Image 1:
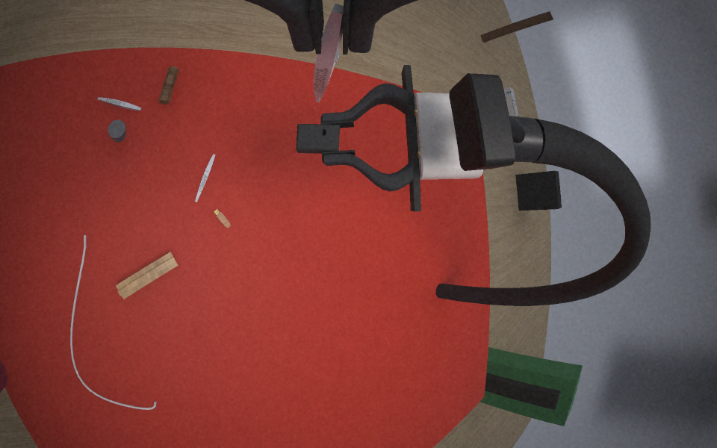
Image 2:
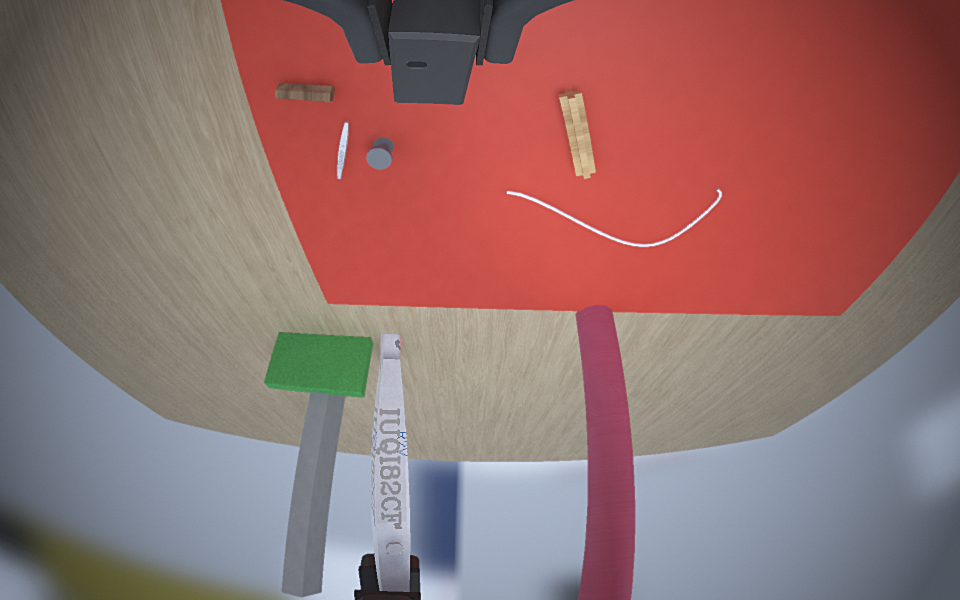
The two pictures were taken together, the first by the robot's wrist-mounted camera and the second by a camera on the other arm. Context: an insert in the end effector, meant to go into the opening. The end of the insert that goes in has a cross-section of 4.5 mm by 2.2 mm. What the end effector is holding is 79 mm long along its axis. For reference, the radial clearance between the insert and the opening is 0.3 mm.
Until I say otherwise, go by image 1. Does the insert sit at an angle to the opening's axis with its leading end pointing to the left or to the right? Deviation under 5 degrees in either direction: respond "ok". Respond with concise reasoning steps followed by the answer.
Leading end at (318, 98)
50 mm back along its center line: (328, 53)
If it were straight, that would be at (311, 56)
The difference has a component of 16.5 px to the right
At about 2.56 px/mm, that's 16.5 / 2.56 = 6.4 mm
Its tail end leans asin(6.4 / 50) = 7° that way, so its leading end points to the left
So: left

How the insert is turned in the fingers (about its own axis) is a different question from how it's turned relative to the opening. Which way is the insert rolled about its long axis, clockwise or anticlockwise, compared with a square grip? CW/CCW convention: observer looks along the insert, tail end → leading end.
clockwise

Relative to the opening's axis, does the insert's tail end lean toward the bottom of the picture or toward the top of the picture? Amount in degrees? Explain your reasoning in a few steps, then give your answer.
Leading end at (318, 98)
50 mm back along its center line: (328, 53)
If it were straight, that would be at (311, 56)
The difference has a component of 3.9 px toward the top of the picture
At about 2.13 px/mm, that's 3.9 / 2.13 = 1.8 mm
Its tail end leans asin(1.8 / 50) = 2° that way, so its leading end points toward the bottom of the picture
So: 2 degrees up
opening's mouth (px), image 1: (324, 132)
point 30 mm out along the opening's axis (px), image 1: (322, 122)
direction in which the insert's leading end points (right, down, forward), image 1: [-0.21, -0.05, 0.98]
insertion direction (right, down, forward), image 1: [-0.08, -0.08, 0.99]
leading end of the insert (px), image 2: (391, 334)
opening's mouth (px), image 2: (416, 65)
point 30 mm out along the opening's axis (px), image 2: (409, 170)
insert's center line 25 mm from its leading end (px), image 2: (388, 446)
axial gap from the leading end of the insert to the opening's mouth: 67.0 mm
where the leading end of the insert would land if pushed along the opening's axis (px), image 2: (403, 66)
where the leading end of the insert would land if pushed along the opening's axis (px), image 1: (323, 128)

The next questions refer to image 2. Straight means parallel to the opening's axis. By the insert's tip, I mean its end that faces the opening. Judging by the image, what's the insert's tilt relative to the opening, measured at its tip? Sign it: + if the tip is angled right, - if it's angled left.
3°

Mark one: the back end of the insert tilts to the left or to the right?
left
